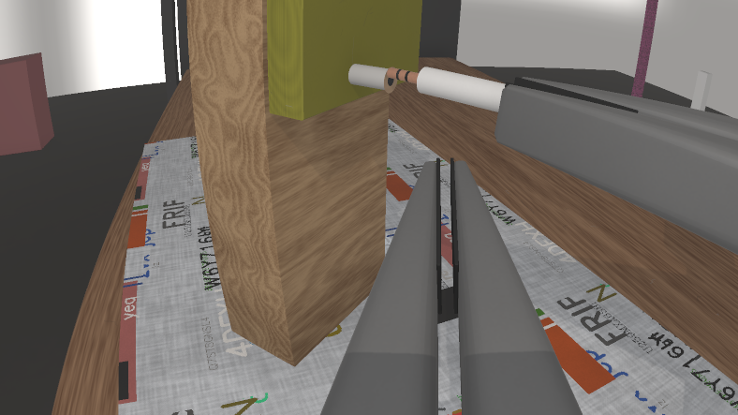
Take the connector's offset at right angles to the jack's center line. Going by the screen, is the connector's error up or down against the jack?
The error is up on the screen.
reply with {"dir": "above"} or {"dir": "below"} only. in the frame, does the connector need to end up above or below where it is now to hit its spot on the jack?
{"dir": "below"}
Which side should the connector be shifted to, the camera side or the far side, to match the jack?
The far side, 2.6 mm.
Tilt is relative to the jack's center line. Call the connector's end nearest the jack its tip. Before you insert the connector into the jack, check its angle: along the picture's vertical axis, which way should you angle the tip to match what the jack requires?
Down
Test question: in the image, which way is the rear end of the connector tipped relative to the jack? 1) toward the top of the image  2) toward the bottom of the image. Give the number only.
2
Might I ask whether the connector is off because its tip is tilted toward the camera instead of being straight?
No
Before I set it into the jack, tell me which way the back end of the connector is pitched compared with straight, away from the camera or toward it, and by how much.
Toward the camera by 6°
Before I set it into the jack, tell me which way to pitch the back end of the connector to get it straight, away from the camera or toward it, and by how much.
Away from the camera by 6°
